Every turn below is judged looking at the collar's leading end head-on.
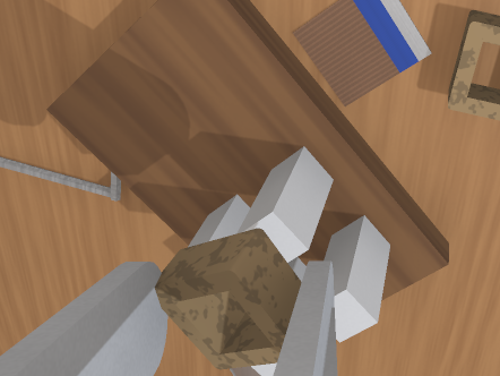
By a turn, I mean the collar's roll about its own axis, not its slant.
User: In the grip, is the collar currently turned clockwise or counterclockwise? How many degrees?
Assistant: 30° clockwise
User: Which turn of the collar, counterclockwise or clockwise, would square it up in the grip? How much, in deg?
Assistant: 30° counterclockwise
